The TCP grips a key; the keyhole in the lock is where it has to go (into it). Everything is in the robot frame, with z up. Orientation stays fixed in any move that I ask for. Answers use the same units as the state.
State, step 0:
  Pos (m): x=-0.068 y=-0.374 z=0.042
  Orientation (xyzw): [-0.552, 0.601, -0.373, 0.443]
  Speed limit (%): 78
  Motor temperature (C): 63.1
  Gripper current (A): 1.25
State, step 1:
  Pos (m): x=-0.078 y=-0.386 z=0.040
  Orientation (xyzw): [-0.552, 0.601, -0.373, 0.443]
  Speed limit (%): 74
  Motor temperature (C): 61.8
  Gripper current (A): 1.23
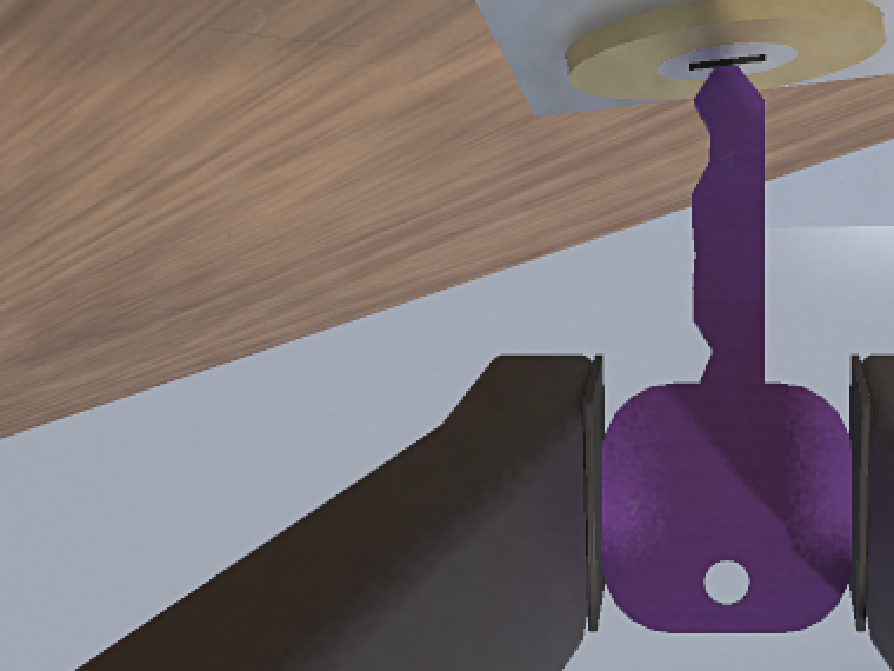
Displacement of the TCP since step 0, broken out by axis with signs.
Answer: x=-0.010 y=-0.012 z=-0.002

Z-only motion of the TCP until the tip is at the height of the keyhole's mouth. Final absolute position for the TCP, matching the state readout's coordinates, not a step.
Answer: x=-0.078 y=-0.386 z=0.040

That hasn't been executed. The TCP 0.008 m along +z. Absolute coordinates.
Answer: x=-0.078 y=-0.386 z=0.048
